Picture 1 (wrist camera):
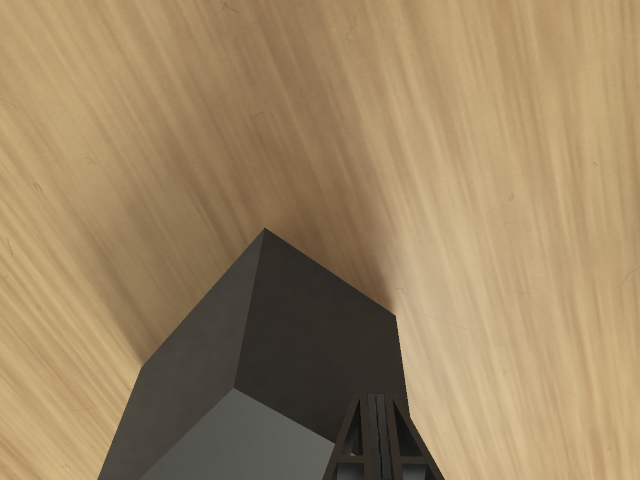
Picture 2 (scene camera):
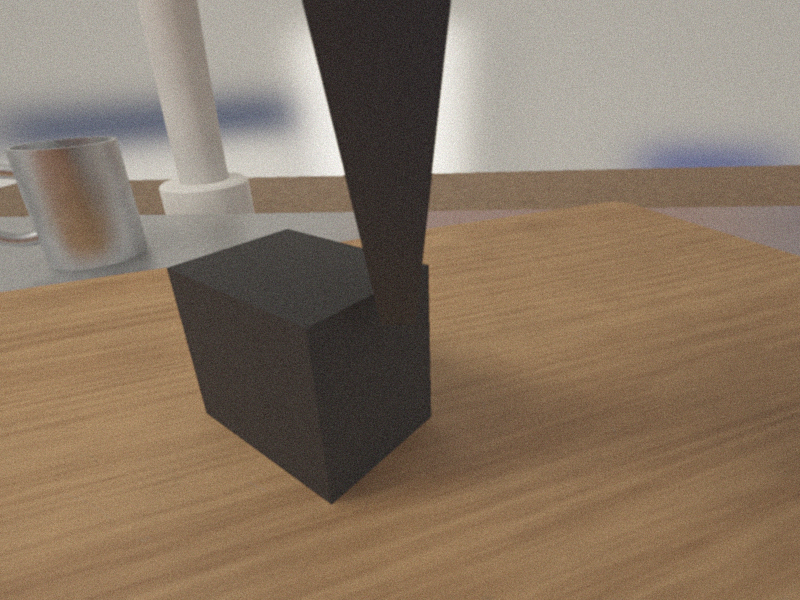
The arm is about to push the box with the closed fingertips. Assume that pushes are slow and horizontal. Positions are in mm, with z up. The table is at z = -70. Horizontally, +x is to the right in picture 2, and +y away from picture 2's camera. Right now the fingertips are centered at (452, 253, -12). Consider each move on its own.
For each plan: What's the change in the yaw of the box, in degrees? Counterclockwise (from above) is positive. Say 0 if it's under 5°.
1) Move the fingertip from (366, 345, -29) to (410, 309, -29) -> -10
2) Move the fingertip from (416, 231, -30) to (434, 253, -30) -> 23
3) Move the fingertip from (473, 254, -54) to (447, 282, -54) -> 26
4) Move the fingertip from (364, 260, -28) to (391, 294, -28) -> -27
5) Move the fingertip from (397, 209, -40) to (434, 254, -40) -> 27
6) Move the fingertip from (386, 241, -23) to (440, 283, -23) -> 50
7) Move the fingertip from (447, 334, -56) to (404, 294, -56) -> 42
